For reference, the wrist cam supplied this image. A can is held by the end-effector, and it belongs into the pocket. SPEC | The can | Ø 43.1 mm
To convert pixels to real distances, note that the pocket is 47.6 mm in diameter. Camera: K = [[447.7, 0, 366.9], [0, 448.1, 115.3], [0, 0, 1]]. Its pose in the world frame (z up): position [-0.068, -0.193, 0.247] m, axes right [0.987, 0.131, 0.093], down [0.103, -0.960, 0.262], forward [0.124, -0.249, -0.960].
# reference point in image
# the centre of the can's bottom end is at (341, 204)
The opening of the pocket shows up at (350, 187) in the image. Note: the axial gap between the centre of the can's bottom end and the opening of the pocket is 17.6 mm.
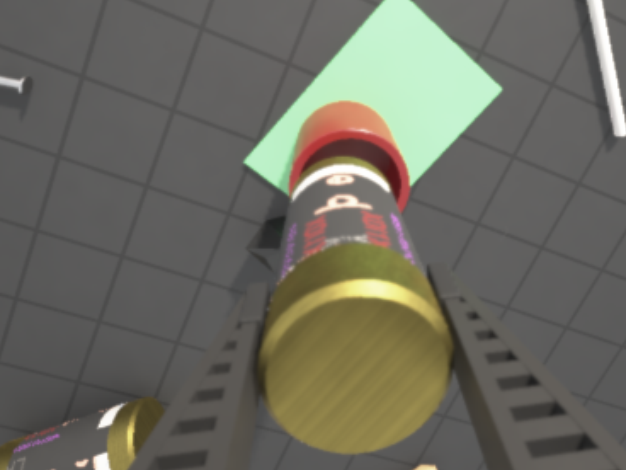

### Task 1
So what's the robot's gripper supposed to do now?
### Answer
Tilt the can's tail end 3.8° further from the camera, pivoting on its leading end. Move the can 5 mm to the right. Then guide it straight in.

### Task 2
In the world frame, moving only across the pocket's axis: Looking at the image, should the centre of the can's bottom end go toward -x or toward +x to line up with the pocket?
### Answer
+x

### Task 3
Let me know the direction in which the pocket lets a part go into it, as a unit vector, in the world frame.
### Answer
[0.00, 0.00, -1.00]

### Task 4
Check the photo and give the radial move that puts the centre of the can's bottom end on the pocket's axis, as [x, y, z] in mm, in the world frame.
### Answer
[4.6, 0.3, 0.0]

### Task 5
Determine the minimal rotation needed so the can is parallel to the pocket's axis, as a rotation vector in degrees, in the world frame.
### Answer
[4, 0, 0]
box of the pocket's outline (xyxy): [297, 138, 401, 233]
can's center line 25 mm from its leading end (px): (344, 231)
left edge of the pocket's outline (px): (298, 193)
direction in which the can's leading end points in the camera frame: [-0.10, -0.20, 0.98]
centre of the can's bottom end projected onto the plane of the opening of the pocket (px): (340, 187)
